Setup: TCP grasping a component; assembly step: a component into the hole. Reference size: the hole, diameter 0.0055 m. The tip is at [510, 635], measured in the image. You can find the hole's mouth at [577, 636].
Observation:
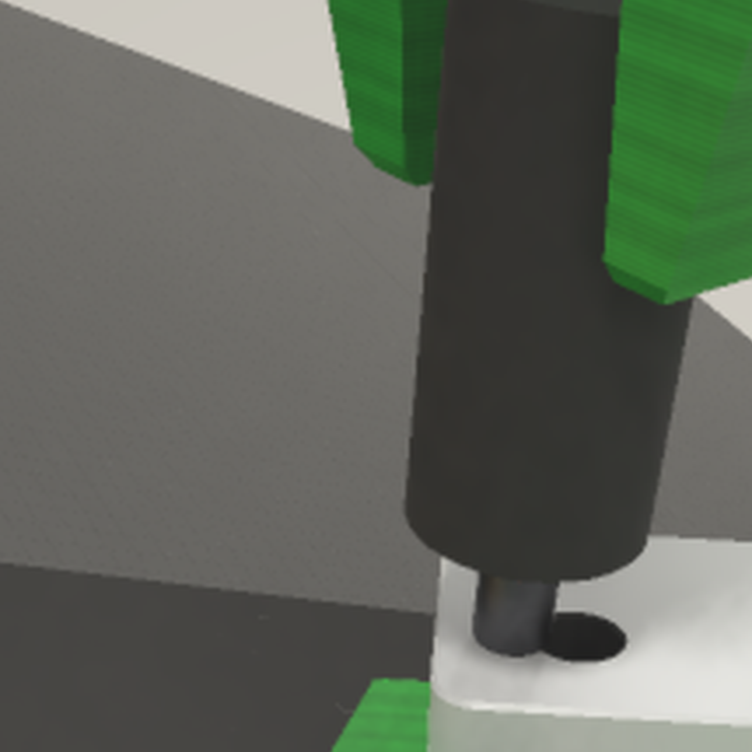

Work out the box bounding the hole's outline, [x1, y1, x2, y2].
[533, 613, 622, 660]

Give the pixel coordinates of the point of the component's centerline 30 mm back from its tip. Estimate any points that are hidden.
[578, 138]

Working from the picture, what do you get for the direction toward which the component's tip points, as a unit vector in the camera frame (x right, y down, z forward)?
[-0.11, 0.80, 0.58]

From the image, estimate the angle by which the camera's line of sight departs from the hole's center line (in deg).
59 degrees

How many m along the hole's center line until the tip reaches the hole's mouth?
0.000 m

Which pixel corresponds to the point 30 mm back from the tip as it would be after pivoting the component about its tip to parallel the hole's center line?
[550, 127]

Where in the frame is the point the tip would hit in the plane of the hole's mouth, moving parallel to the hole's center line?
[510, 639]

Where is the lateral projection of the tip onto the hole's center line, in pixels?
[578, 632]

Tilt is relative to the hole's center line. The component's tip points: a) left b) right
a

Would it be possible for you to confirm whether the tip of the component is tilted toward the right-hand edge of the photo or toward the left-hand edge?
It is tilted toward the left-hand edge.

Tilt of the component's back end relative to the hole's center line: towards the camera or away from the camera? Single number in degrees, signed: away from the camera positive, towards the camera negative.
-3

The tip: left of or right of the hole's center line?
left

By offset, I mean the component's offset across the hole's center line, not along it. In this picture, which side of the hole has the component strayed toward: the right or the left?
It has strayed toward the left.
